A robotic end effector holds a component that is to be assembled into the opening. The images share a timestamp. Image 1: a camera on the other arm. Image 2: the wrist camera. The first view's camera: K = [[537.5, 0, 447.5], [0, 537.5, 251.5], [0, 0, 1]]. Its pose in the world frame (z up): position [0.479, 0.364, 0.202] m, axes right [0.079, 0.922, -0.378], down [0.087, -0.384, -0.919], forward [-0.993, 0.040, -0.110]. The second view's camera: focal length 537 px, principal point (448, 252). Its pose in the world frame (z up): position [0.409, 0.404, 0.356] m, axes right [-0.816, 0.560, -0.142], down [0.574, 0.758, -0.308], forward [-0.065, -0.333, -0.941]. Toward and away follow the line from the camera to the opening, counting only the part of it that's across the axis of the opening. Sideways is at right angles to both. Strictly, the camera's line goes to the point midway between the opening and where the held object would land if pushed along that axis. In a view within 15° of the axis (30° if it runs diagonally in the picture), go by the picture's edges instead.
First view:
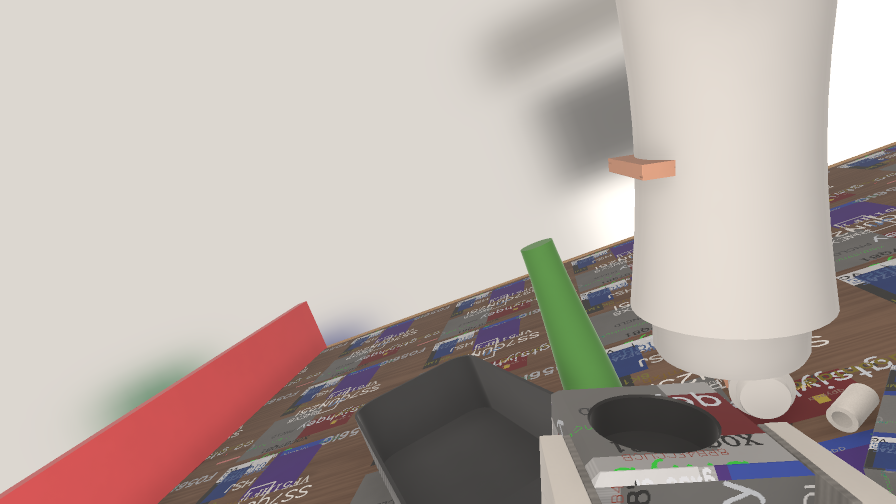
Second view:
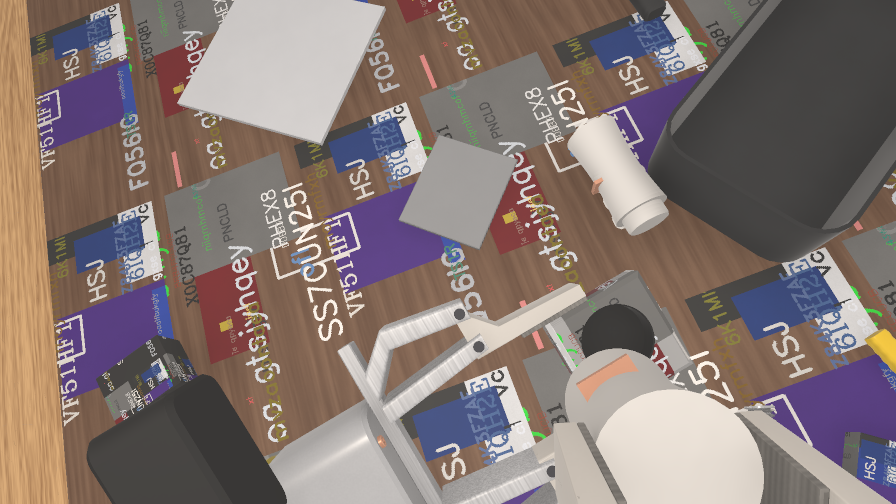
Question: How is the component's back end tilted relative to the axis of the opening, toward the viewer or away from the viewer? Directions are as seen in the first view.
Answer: Toward

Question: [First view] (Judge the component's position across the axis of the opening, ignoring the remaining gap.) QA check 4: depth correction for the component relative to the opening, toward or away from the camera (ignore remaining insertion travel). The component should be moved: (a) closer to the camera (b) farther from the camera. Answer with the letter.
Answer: b

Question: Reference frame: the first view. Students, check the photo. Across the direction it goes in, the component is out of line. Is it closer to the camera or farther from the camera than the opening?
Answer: Closer

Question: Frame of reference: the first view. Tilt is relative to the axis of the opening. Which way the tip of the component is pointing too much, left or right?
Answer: It points too much to the right.
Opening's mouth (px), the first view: (651, 420)
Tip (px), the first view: (727, 348)
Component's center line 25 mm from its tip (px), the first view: (725, 227)
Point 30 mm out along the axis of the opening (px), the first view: (651, 296)
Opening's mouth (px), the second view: (618, 340)
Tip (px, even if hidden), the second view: (613, 395)
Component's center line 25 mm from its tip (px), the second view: (627, 412)
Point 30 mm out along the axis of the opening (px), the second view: (644, 354)
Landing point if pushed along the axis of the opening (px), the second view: (596, 380)
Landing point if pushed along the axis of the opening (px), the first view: (725, 453)

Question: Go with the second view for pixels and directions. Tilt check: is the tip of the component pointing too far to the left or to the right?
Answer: right

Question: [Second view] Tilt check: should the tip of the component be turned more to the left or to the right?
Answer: left
